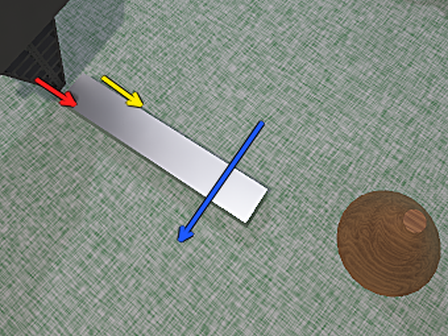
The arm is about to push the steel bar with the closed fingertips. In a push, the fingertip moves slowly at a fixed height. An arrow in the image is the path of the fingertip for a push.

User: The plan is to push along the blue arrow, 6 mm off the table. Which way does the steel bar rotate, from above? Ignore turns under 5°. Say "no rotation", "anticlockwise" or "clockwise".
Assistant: clockwise

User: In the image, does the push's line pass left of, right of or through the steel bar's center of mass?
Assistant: Right of it

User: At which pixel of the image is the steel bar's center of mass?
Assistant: (161, 146)

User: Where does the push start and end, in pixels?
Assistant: From (261, 123) to (180, 239)
